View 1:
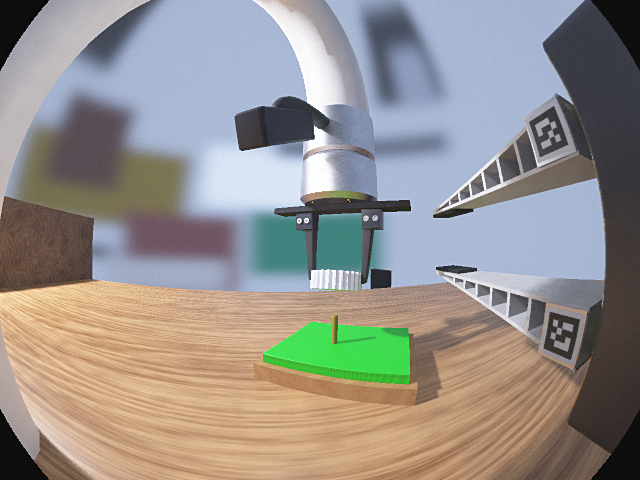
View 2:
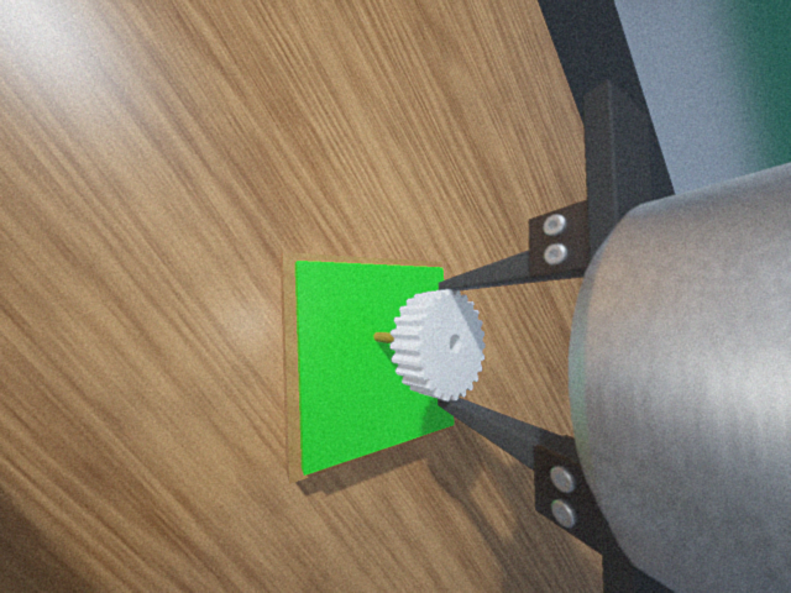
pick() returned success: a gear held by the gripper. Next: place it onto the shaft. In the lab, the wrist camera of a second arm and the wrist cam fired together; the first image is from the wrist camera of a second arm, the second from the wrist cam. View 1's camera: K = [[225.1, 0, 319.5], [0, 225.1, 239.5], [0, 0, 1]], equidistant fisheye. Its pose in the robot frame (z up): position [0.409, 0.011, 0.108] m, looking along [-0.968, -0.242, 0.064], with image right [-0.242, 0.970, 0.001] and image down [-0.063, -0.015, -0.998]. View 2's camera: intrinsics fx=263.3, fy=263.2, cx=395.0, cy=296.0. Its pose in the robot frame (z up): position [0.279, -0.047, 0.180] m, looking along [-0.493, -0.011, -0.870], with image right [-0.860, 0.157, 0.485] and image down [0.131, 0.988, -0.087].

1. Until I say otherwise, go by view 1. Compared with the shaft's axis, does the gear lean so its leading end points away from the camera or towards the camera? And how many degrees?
towards, 11°
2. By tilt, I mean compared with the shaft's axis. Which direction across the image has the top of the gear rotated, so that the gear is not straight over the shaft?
Right
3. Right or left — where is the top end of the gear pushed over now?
It is pushed over to the right.
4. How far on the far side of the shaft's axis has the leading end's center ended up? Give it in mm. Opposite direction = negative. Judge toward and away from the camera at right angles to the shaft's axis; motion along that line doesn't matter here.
2.4
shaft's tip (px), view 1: (334, 315)
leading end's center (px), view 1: (335, 289)
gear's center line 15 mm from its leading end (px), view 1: (336, 273)
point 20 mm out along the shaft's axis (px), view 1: (334, 294)
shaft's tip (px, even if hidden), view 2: (399, 339)
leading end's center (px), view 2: (428, 341)
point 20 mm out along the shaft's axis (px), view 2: (420, 341)
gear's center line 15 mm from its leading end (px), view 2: (454, 343)
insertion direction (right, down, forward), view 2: [-0.49, 0.09, 0.87]
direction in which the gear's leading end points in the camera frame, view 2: [-0.64, 0.09, 0.76]
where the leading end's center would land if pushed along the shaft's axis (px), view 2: (403, 339)
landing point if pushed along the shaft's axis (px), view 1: (335, 314)
